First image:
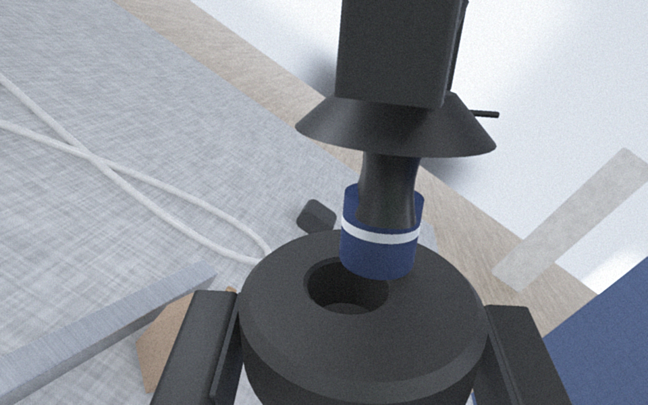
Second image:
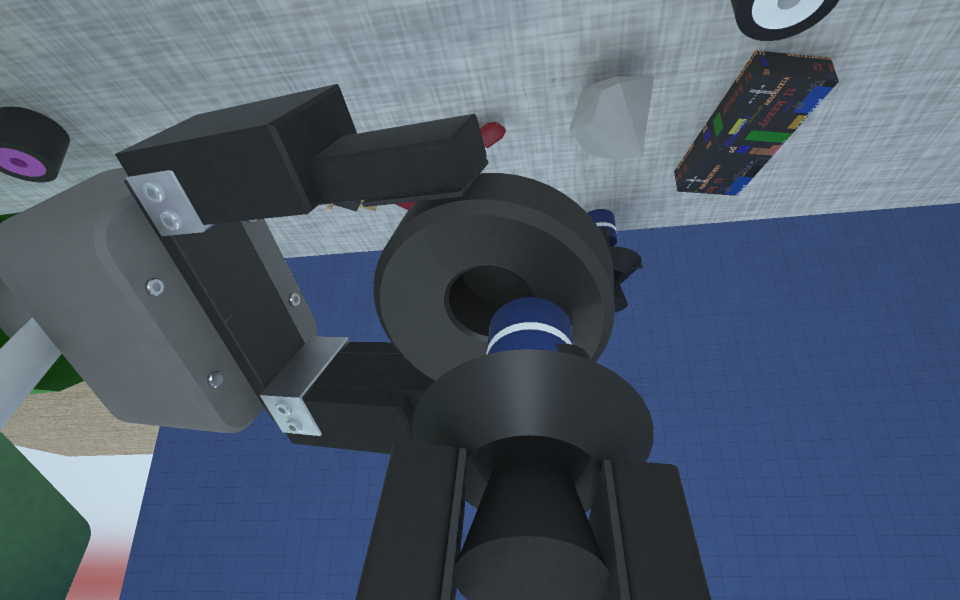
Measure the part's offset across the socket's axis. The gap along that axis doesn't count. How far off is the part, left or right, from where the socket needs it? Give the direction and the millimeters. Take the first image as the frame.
6.2 mm right
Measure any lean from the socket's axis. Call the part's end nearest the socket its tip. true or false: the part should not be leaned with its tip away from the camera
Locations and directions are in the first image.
false
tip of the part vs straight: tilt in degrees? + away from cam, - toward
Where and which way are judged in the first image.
-5.8°
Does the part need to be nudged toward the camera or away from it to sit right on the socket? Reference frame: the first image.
Toward it
